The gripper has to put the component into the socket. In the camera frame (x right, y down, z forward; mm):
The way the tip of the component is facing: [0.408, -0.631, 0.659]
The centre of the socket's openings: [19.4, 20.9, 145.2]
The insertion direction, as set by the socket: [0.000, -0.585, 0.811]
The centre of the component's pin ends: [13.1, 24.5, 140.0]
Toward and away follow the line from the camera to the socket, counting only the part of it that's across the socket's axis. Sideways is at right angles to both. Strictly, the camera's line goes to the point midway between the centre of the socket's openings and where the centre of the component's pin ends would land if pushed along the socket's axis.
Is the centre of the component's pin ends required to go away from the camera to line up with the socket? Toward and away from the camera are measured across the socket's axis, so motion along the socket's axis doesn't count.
yes
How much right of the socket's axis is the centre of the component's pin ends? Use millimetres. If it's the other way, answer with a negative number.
-6
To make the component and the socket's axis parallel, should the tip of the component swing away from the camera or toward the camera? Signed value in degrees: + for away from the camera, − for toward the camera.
4
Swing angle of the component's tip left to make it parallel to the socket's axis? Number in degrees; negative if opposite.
25
